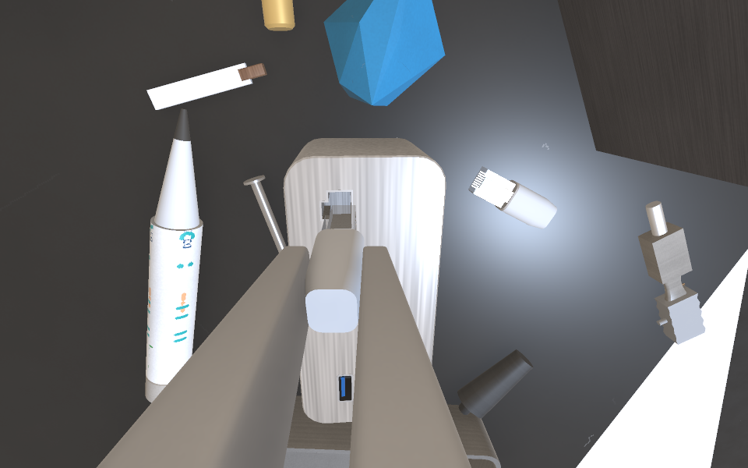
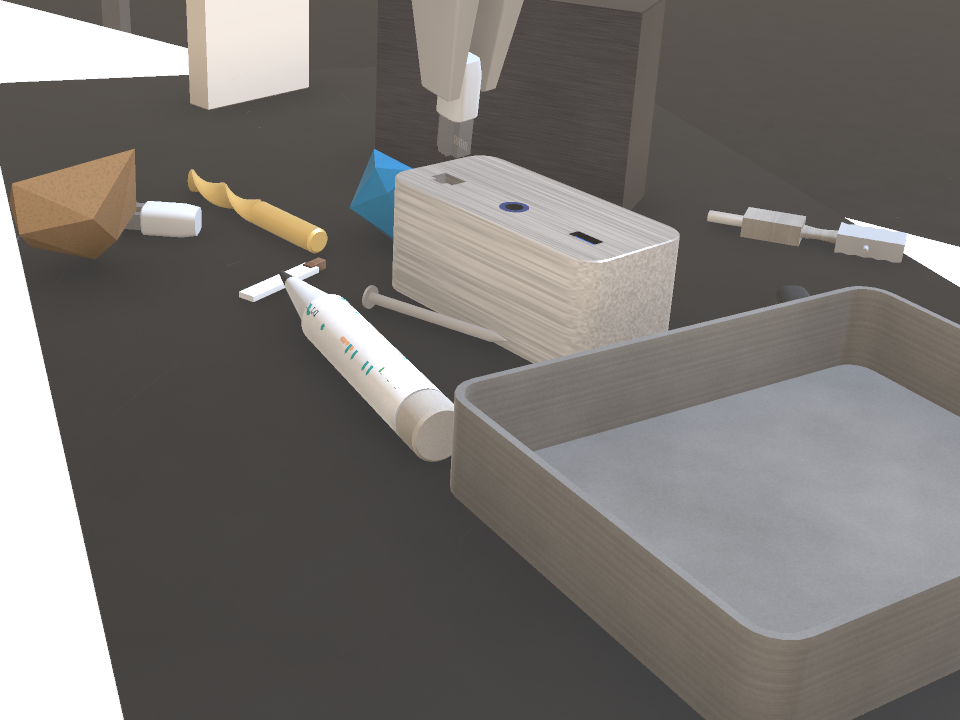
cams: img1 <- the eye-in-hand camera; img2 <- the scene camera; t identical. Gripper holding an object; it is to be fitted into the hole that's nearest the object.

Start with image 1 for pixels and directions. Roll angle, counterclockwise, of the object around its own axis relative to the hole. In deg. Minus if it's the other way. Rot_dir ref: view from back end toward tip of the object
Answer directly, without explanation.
1
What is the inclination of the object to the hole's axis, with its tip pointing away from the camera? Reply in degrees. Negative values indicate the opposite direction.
-9
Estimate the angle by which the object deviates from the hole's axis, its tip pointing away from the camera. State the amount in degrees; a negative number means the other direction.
-9
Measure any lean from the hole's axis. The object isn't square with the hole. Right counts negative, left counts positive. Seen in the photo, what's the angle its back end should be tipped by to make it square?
-4°
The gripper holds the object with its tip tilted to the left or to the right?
The tip is tilted to the right.
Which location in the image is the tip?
(344, 222)
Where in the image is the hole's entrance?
(340, 210)
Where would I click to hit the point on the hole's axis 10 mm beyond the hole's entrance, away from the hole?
(339, 221)
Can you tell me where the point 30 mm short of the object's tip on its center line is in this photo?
(335, 288)
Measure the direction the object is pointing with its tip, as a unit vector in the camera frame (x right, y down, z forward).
[0.00, -0.50, 0.86]
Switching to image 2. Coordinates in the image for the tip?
(453, 150)
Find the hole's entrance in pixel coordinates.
(448, 179)
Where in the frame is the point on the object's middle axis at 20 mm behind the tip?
(458, 101)
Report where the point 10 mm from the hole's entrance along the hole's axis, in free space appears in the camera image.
(449, 153)
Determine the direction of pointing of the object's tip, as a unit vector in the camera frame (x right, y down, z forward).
[-0.09, 0.81, 0.58]
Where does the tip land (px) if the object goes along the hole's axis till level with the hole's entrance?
(452, 178)
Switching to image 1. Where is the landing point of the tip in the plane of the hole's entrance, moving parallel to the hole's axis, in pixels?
(344, 211)
